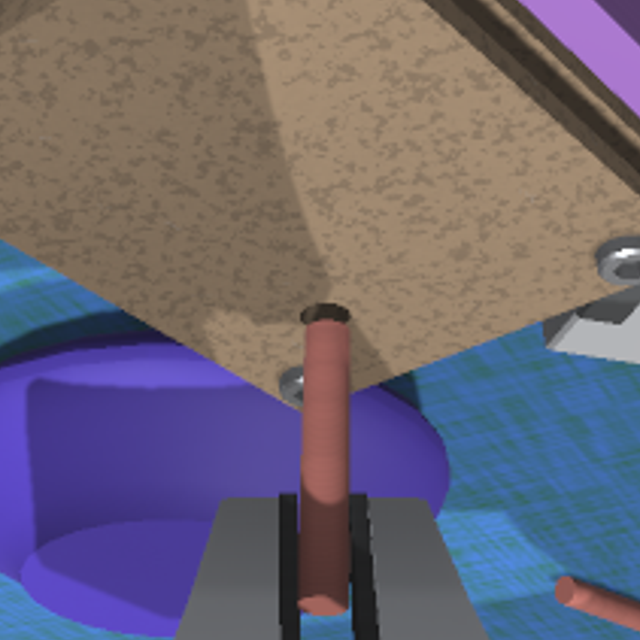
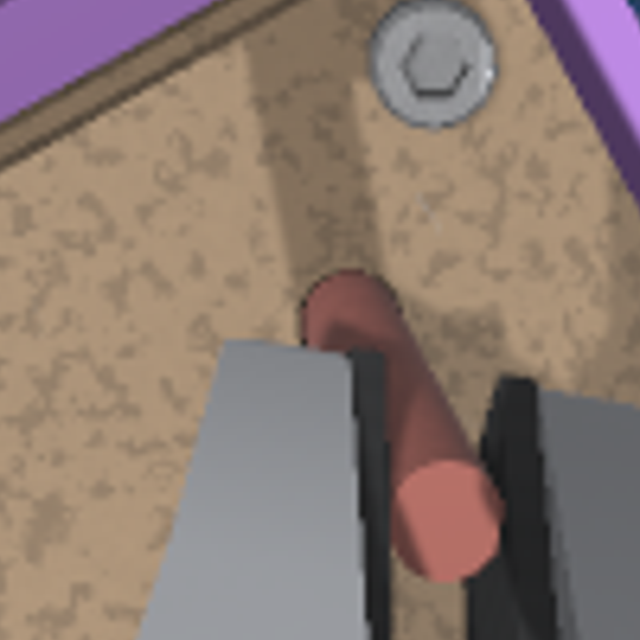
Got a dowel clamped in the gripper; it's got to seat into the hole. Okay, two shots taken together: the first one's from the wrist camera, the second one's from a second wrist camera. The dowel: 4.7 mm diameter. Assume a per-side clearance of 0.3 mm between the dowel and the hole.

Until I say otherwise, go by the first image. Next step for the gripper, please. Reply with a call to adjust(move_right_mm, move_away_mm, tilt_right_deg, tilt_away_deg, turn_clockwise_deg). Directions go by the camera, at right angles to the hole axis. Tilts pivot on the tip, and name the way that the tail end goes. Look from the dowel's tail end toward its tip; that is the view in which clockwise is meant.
adjust(-0.2, -0.5, 2, 0, 0)
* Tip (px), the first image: [327, 332]
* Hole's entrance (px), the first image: [325, 316]
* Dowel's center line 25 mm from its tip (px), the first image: [323, 582]
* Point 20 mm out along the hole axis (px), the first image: [330, 508]
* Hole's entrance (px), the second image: [350, 323]
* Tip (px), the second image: [350, 321]
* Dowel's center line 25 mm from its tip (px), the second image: [437, 503]
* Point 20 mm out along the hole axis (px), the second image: [397, 458]
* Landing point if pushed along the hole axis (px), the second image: [347, 312]
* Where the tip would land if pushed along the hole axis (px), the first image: [327, 318]
